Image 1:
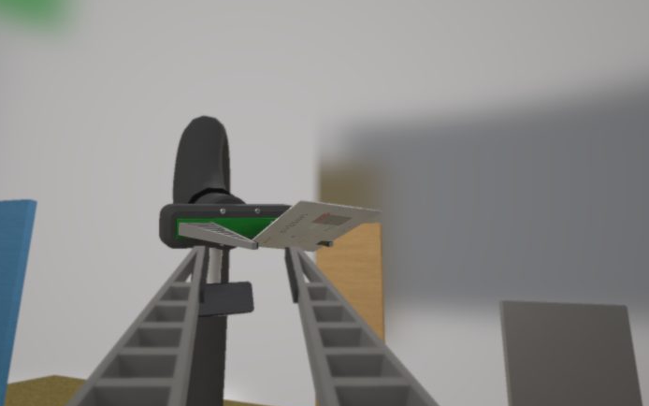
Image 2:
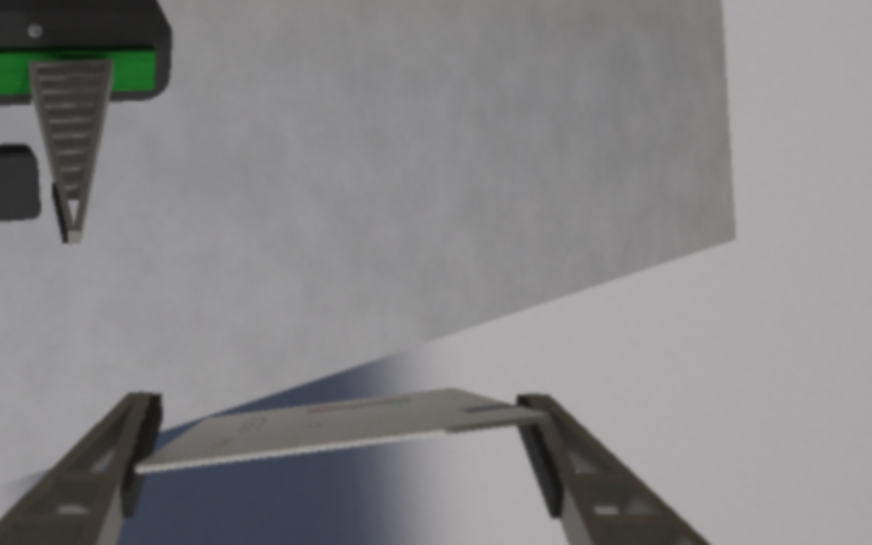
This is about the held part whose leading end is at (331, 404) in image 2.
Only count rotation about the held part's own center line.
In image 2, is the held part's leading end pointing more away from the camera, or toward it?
Away
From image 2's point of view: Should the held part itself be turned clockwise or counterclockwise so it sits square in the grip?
Clockwise
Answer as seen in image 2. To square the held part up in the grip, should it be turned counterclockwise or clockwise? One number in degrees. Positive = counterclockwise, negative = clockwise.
-7
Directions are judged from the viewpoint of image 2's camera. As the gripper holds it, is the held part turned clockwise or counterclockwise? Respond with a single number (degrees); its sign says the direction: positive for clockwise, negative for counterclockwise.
-7
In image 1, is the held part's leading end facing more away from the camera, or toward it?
Toward
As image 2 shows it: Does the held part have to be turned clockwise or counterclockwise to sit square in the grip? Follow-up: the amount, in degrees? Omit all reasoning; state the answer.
Clockwise, 7°
